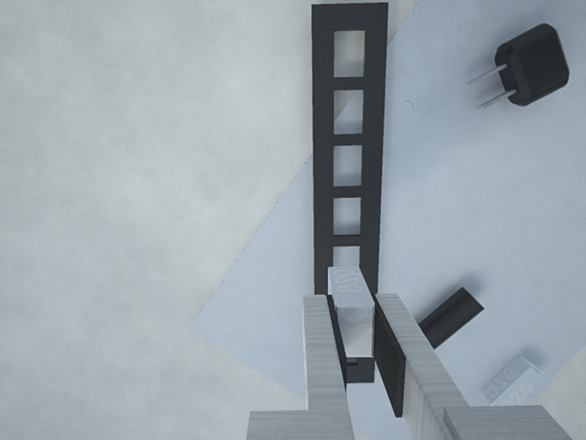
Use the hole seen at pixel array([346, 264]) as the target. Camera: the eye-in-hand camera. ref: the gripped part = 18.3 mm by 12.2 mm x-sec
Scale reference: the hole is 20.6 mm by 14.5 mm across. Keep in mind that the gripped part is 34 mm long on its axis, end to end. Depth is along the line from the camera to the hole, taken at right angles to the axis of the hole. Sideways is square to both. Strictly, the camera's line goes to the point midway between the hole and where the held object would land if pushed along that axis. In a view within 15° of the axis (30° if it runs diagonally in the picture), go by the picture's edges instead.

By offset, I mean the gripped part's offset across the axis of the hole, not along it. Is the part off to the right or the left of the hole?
It's off to the left.
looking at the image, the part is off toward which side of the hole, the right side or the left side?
the left side
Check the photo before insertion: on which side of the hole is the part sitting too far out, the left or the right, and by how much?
The left, 5.3 mm
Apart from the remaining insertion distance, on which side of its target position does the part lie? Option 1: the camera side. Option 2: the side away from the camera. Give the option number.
1
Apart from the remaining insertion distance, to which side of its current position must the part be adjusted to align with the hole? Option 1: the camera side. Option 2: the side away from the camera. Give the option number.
2
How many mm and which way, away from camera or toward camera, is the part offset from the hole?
11.1 mm toward the camera.
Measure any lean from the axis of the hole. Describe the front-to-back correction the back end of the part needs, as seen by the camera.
Leaning away from the camera
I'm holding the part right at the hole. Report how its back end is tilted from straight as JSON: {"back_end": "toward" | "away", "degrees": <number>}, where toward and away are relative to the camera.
{"back_end": "toward", "degrees": 1.8}
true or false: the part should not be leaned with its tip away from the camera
true
